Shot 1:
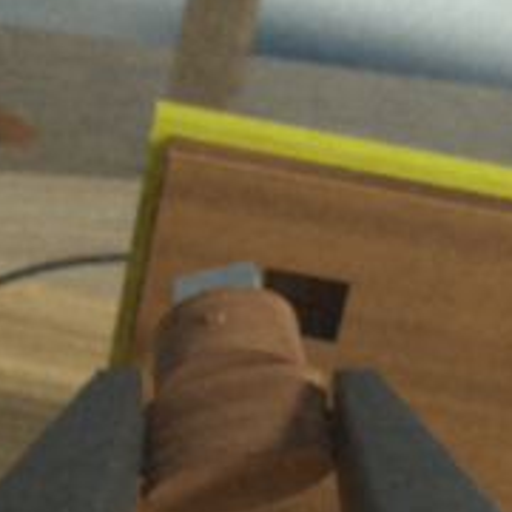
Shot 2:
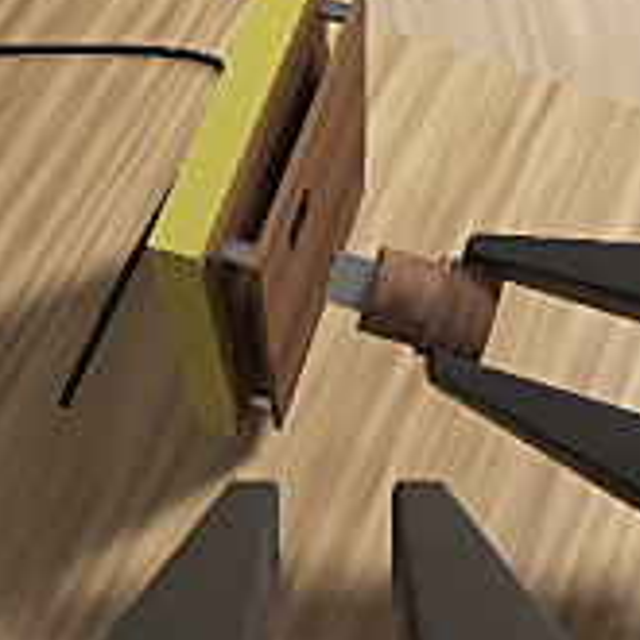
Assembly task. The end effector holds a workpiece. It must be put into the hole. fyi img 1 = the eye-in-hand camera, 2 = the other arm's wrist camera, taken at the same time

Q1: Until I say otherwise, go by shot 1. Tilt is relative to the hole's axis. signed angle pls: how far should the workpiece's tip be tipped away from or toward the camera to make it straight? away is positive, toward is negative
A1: +14°
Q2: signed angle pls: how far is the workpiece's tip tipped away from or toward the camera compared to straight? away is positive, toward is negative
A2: -14°
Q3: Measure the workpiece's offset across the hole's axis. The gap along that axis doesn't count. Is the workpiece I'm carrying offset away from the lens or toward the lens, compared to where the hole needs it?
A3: It's offset toward the lens.
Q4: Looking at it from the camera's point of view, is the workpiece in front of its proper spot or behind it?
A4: front
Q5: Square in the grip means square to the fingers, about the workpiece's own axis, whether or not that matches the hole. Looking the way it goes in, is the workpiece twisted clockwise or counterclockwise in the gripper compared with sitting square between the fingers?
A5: It's twisted counterclockwise in the gripper.
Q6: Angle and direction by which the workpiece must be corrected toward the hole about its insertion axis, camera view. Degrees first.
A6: 26° clockwise
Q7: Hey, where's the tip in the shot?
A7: (220, 290)
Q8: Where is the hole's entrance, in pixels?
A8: (301, 306)
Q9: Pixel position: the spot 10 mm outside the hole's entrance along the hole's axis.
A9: (308, 332)
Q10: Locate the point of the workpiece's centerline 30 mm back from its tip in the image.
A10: (235, 435)
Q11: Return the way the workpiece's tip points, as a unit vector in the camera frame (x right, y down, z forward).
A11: [-0.07, -0.49, 0.87]
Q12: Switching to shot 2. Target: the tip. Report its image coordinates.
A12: (326, 275)
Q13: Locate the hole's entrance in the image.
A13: (298, 221)
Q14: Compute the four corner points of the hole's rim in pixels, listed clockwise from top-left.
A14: (306, 186), (308, 209), (291, 255), (289, 233)
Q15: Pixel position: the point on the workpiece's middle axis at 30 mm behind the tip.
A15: (455, 313)
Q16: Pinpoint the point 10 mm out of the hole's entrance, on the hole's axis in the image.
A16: (340, 231)
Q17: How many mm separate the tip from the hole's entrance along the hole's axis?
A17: 11.2 mm
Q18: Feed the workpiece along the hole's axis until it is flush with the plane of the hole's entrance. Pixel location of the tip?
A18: (278, 262)
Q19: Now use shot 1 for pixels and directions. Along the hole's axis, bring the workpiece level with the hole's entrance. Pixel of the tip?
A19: (218, 263)
